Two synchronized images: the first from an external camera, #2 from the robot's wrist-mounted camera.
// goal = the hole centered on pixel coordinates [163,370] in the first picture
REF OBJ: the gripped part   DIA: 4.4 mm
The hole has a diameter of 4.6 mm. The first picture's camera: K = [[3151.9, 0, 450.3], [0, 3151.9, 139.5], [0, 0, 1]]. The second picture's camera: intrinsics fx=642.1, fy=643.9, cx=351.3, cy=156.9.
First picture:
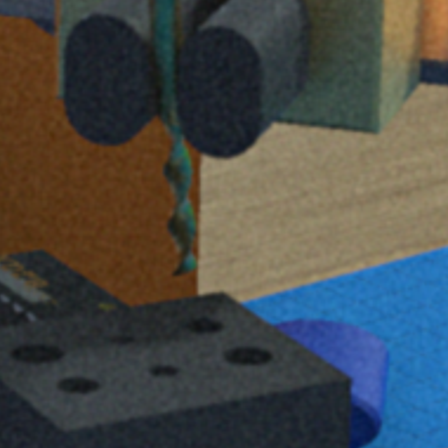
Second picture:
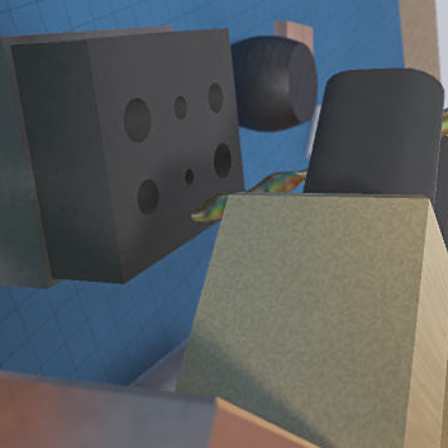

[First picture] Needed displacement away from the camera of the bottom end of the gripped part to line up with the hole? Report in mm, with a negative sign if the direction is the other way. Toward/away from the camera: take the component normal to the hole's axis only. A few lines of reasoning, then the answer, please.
The first picture: leading end at (184, 269), hole at (163, 370)
The second picture: leading end at (195, 215), hole at (180, 107)
Let g be the gap along the axis, d the offset away from the first picture's camera, and s the offset to the right in the first picture
s ≈ 2.7 mm
In the first picture it looks 15.5 mm out along the axis: 0.93 g + 0.37 d = 15.5
In the second picture it looks 19.2 mm across the axis (down is positive): 0.94 d - 0.33 s = 19.2
Solving: g = 8.2 mm, d = 21.4 mm
=> -21.4
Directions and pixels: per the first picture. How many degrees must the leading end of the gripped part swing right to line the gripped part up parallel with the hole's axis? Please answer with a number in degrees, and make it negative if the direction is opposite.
-4
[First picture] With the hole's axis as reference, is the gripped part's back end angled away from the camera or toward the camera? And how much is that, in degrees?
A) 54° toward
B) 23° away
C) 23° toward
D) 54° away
C
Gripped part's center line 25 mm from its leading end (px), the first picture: (174, 144)
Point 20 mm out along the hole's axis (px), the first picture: (166, 242)
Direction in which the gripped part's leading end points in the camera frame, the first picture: [0.00, 0.77, 0.64]
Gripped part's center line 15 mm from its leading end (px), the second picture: (272, 186)
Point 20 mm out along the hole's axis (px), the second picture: (275, 106)
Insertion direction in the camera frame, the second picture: [-0.95, -0.01, 0.30]
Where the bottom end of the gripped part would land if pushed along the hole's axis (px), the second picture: (156, 213)
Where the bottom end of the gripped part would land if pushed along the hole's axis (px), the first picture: (183, 319)
